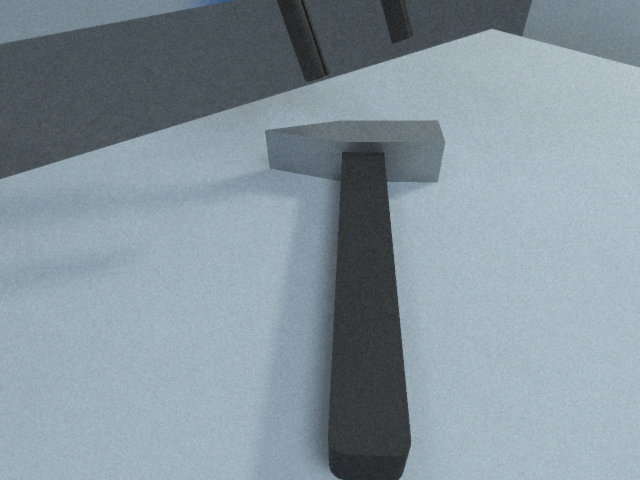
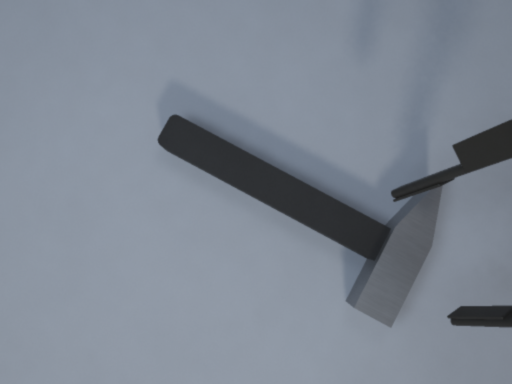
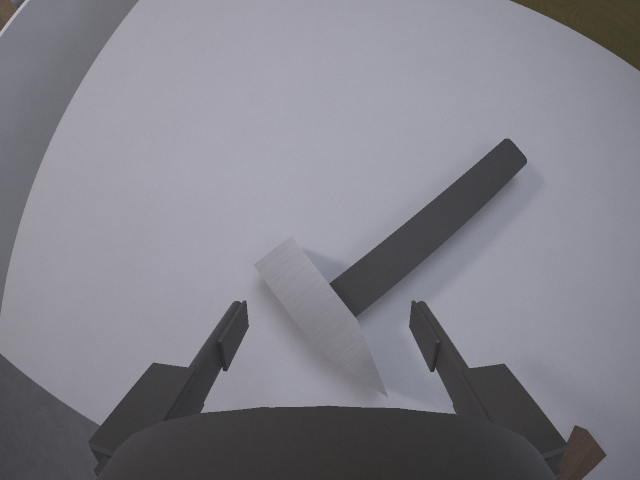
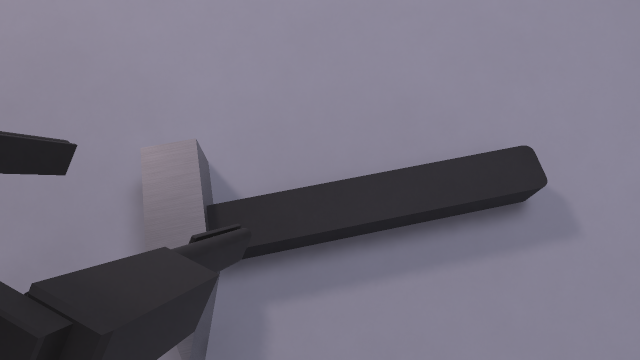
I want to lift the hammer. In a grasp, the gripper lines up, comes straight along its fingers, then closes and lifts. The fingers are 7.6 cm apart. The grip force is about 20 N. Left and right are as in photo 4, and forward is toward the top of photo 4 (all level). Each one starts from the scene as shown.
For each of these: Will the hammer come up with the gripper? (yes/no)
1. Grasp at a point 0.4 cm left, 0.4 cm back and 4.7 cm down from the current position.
no
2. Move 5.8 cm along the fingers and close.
no
